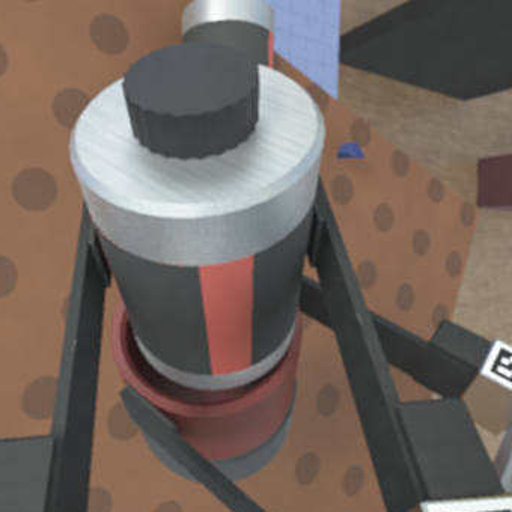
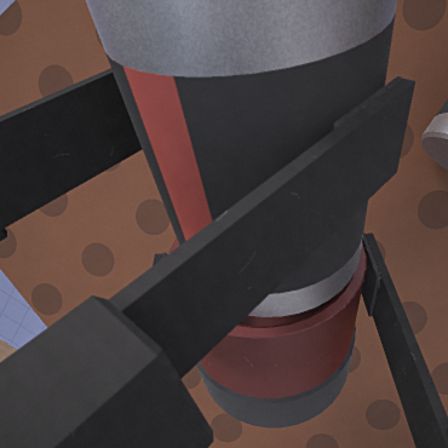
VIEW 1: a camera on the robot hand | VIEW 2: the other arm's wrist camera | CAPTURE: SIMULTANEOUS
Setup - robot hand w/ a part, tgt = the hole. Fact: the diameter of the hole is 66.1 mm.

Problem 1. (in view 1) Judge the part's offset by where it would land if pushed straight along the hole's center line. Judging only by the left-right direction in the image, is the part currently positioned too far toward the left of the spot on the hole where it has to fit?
No
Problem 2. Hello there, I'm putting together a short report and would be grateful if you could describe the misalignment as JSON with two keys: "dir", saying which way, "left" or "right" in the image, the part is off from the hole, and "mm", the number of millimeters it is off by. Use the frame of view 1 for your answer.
{"dir": "right", "mm": 4}
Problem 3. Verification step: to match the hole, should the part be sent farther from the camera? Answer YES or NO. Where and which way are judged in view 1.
NO
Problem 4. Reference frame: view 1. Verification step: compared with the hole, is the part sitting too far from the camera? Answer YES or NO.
YES
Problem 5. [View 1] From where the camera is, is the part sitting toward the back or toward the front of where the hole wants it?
back
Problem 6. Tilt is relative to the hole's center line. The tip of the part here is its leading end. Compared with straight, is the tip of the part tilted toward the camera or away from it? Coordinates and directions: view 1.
The tip is tilted 2° away from the camera.
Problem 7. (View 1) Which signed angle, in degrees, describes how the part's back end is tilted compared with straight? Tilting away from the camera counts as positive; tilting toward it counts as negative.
-2°
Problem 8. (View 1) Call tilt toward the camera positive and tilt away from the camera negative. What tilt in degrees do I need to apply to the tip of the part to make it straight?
+2°
